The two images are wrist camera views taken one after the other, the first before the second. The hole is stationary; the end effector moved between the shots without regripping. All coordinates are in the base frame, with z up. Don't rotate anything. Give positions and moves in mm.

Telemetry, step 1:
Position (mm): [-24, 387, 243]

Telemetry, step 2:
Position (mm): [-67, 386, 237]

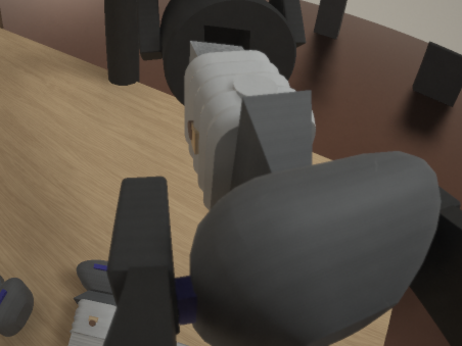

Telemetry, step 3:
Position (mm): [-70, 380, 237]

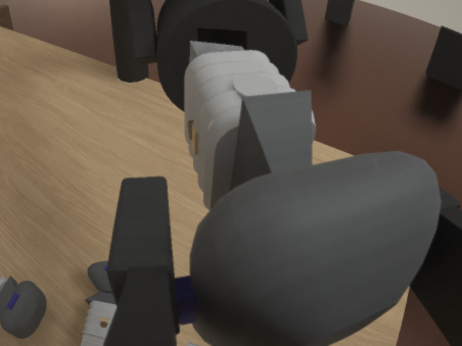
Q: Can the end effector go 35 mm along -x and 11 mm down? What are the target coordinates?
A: [-105, 380, 226]
